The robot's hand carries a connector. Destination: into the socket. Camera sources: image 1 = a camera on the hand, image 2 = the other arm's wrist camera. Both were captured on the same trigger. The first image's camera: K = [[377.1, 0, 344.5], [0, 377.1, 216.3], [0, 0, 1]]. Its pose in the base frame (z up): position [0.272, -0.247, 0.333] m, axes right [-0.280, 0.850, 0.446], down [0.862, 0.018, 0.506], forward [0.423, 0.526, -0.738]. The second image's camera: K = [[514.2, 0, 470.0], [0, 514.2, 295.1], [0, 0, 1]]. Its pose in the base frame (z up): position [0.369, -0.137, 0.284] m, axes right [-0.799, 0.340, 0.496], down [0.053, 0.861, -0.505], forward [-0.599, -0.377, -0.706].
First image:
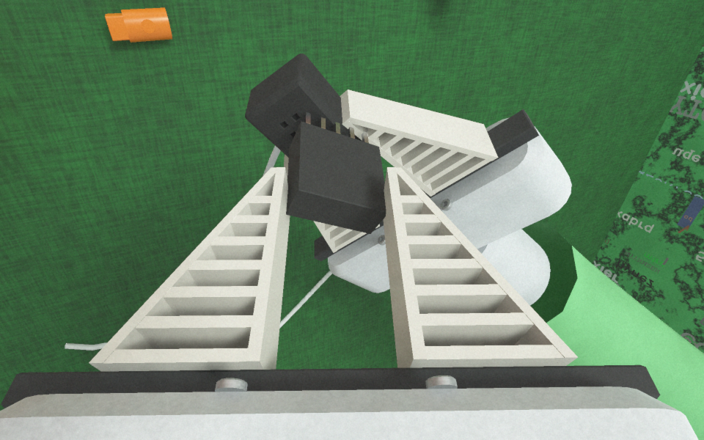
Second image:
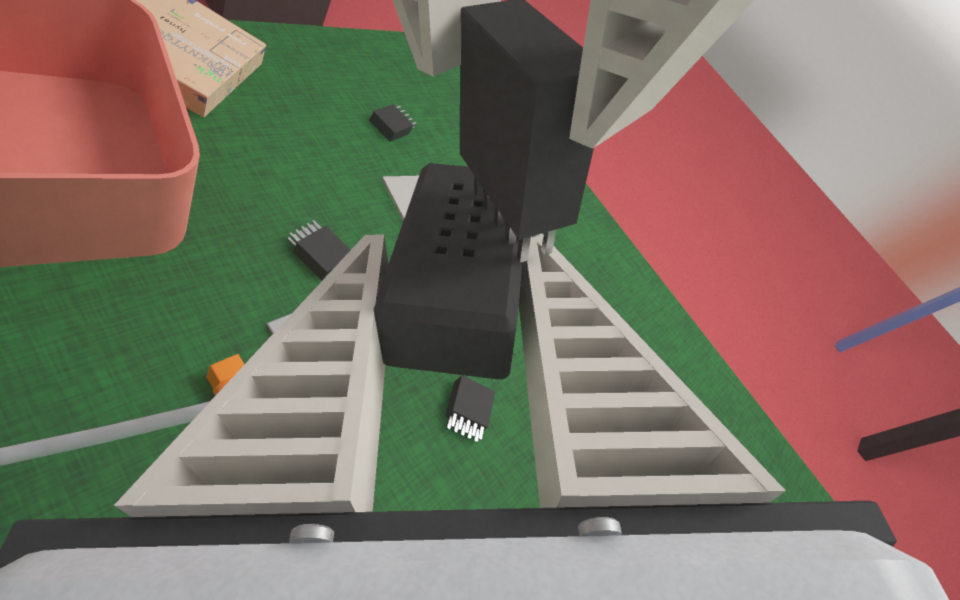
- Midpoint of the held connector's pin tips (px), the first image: (333, 130)
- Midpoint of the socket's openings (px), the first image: (309, 141)
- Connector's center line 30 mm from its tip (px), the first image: (337, 198)
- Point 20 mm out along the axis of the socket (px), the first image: (307, 182)
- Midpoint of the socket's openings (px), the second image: (462, 216)
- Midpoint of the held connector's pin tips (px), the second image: (510, 221)
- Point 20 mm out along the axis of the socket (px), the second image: (463, 124)
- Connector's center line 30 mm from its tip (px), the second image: (525, 72)
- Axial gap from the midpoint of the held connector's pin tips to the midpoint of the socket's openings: 1 mm
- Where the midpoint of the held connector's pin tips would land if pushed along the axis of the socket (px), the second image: (510, 223)
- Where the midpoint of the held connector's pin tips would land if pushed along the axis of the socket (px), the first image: (333, 128)
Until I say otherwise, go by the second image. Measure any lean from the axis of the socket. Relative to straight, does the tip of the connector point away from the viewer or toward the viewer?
away
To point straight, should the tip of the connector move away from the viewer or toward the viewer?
toward
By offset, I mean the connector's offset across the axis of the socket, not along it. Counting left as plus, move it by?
10 mm
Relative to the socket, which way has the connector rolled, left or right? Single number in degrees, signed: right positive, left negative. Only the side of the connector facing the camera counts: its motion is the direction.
30
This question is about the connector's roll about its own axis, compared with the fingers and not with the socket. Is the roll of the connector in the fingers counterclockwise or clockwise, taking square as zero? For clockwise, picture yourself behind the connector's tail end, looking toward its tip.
Clockwise
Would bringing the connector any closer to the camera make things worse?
Yes
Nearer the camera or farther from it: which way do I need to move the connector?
Farther from it.
